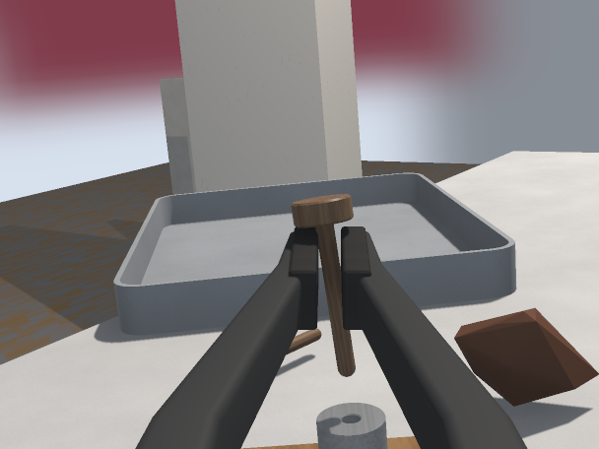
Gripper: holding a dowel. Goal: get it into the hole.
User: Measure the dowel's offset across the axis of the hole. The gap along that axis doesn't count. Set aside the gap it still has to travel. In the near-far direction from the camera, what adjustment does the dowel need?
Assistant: Move it nearer the camera.

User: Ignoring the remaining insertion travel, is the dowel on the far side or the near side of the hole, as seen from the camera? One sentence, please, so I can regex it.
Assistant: It is on the far side.

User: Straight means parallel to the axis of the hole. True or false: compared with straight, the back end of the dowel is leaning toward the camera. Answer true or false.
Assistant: false

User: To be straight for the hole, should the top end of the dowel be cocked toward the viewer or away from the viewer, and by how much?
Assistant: Toward the viewer, 7°

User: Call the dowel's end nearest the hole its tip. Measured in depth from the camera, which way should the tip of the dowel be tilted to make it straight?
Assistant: Away from the camera

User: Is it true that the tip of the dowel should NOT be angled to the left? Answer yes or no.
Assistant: no

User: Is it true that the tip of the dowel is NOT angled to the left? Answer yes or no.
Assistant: yes

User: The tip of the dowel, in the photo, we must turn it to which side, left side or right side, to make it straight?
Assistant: left
